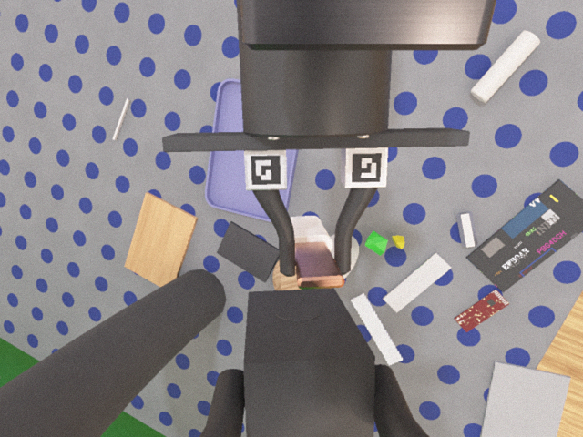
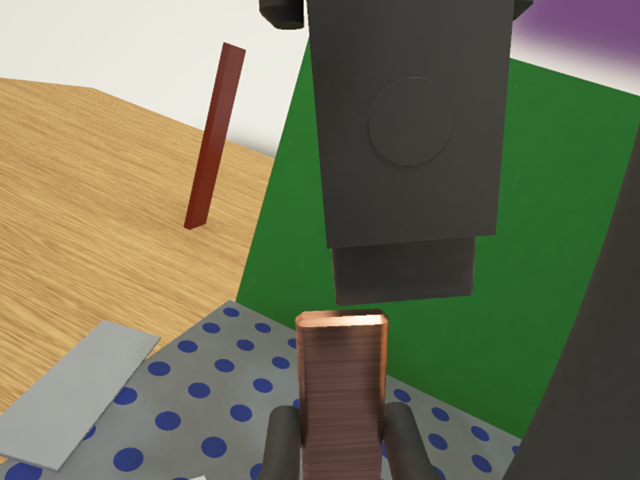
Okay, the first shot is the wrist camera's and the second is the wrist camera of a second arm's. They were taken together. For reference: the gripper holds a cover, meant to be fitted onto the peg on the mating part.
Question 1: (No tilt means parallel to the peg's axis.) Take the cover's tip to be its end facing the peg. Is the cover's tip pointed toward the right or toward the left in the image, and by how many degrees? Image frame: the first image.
Toward the left, 4°
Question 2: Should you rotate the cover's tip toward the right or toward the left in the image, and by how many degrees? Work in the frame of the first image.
Toward the right, 4°
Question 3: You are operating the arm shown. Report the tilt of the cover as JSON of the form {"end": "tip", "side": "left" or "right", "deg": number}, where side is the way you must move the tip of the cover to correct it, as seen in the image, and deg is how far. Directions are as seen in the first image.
{"end": "tip", "side": "right", "deg": 4}
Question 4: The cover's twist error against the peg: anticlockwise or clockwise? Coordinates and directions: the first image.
The twist error is clockwise.
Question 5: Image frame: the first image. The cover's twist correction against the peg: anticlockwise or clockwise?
The twist correction is anticlockwise.
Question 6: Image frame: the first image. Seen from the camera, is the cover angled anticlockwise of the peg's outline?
No
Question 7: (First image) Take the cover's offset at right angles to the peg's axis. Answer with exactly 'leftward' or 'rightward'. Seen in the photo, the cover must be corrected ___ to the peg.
rightward
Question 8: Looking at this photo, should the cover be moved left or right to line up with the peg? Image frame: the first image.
It should be moved right.
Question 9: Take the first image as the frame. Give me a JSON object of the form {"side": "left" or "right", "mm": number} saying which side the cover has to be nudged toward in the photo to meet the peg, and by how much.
{"side": "right", "mm": 13.7}
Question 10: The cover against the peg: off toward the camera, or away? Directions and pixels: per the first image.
away
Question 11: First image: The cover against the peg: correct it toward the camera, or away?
toward the camera
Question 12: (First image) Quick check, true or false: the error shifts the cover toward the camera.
False
